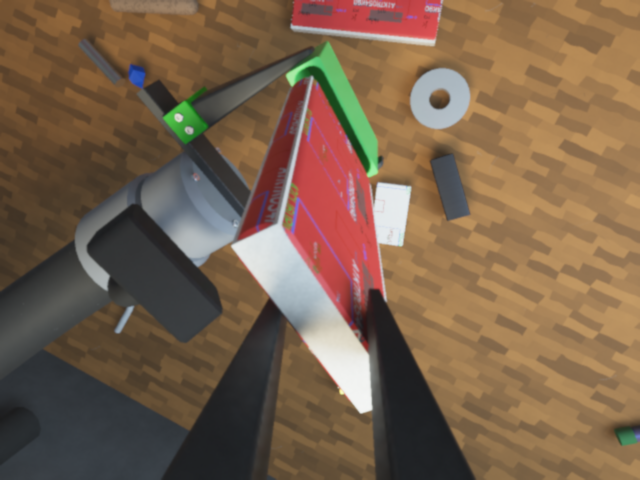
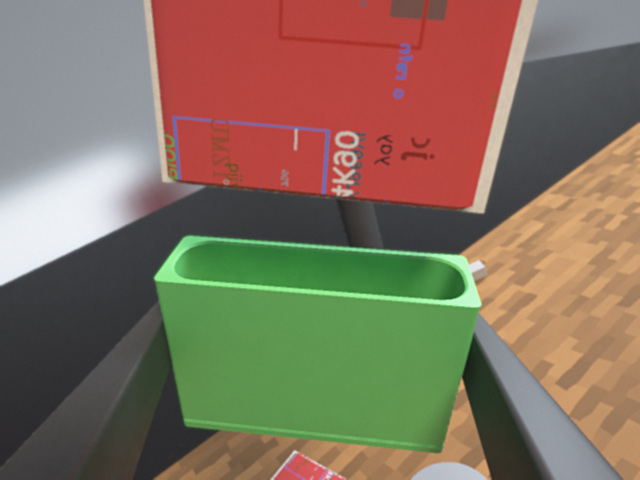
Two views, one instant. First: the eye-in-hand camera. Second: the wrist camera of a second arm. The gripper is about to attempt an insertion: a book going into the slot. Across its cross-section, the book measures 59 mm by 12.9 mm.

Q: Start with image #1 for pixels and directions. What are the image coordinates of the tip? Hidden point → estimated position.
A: (332, 138)

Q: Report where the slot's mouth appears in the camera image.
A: (334, 126)

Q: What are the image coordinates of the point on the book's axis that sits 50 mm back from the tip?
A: (330, 186)

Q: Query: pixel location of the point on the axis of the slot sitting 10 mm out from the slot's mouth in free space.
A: (332, 132)

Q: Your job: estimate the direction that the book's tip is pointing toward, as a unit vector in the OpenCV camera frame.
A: [0.04, -0.54, 0.84]

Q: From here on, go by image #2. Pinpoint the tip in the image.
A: (319, 186)

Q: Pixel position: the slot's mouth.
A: (317, 267)

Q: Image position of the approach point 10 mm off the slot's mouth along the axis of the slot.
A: (318, 226)

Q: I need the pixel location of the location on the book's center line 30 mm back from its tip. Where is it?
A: (331, 9)

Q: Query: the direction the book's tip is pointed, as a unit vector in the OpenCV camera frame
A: [-0.06, 0.89, 0.46]

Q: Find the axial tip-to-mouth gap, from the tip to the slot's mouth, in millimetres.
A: 18.3 mm

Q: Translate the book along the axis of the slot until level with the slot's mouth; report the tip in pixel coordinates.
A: (317, 266)

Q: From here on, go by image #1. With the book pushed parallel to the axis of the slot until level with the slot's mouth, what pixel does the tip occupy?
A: (335, 125)

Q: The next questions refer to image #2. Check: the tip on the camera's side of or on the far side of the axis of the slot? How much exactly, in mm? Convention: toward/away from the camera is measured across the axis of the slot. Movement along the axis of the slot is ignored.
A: Far side, 0.6 mm

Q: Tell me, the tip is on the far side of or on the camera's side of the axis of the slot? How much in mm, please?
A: Far side, 0.6 mm

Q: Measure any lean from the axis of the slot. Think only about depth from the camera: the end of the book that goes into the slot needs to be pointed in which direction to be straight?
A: Away from the camera

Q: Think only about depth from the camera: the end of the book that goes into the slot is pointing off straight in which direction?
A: Toward the camera

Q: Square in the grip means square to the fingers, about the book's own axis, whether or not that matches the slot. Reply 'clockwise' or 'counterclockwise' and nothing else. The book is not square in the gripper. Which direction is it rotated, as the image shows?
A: counterclockwise

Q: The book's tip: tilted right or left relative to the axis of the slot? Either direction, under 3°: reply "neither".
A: neither

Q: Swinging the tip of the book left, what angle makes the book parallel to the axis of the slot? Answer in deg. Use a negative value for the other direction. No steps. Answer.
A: -2

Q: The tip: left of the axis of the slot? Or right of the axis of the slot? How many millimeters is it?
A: Right, 0.1 mm
